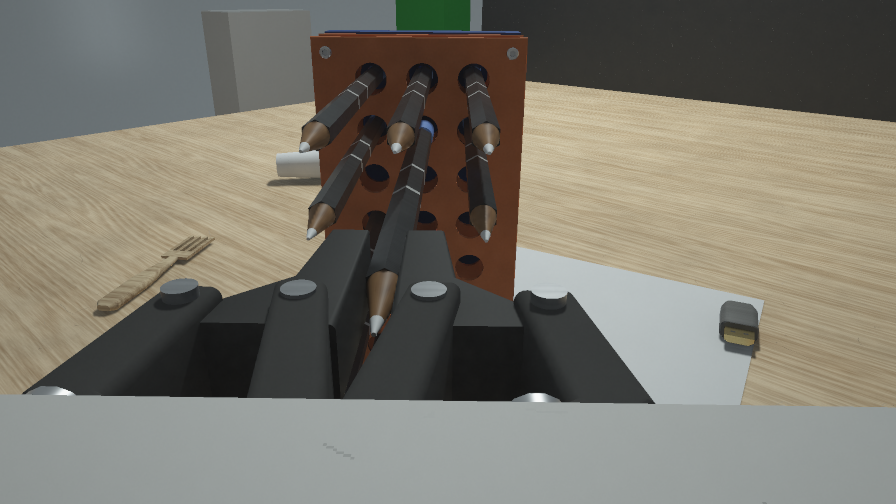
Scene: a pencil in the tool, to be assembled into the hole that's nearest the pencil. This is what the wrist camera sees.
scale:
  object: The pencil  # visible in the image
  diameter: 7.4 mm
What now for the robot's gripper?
Shift the pencil 4 mm toward the bottom of the picture. Then guide it straight in.

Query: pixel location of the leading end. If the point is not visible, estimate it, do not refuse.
[423, 129]

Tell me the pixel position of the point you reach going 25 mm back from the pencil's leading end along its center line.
[419, 146]

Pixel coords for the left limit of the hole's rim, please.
[407, 130]

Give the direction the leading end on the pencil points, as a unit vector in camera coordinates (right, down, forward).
[0.02, -0.39, 0.92]

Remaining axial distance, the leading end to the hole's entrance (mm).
Unclear from nearly end-on: probably 4 to 30 mm. A look from the side would settle it.

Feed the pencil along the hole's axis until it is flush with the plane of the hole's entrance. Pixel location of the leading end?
[426, 119]
